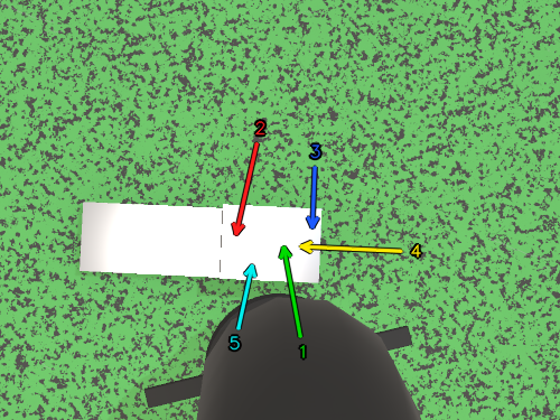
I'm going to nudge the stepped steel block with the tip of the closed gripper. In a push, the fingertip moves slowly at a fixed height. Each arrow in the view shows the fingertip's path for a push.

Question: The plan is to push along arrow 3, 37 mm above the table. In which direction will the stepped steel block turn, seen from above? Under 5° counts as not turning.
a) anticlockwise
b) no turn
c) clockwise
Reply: c
